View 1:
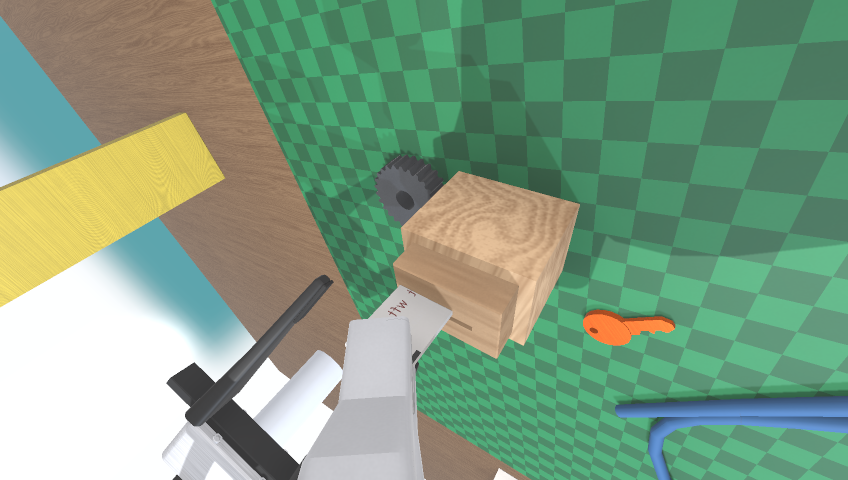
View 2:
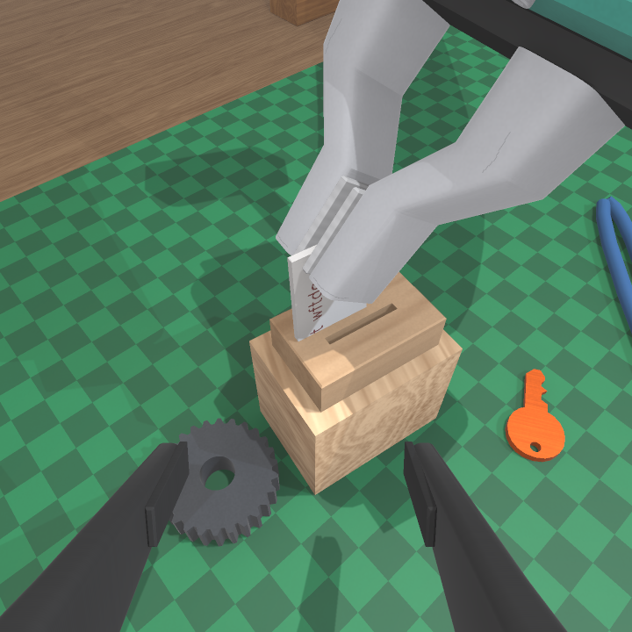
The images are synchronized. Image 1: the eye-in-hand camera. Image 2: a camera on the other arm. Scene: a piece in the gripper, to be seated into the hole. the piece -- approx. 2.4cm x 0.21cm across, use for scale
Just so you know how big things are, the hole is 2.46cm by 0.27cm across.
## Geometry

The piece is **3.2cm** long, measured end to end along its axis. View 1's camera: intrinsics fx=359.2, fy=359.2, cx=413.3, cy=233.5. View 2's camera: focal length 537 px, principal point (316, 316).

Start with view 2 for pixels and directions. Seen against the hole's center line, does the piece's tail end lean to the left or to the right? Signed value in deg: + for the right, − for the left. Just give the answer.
-2
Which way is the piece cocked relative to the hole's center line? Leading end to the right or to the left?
right
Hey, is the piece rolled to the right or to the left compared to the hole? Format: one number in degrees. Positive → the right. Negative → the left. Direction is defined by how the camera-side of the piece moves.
-1
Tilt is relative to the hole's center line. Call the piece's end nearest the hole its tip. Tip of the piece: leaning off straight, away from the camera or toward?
Toward
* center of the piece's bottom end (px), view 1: (425, 298)
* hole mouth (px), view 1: (443, 314)
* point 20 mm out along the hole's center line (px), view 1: (413, 355)
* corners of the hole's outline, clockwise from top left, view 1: (416, 299), (472, 327), (472, 331), (417, 303)
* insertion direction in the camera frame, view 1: [0.57, -0.59, 0.57]
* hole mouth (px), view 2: (361, 323)
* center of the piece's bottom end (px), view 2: (331, 322)
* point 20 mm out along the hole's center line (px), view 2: (367, 277)
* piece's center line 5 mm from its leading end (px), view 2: (331, 311)
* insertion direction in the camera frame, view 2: [0.00, 0.62, 0.79]
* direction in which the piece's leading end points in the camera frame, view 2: [0.03, 0.64, 0.76]
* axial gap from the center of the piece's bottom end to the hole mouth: 0.3 mm
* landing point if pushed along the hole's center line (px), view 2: (331, 322)
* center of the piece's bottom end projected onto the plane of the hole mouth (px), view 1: (426, 298)
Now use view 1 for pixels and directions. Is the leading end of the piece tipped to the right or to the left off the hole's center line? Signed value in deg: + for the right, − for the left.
1
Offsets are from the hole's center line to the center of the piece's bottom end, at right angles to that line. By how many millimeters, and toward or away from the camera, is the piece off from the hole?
1.5 mm toward the camera.
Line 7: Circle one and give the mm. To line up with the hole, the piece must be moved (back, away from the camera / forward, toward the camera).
Back, away from the camera, 1.5 mm
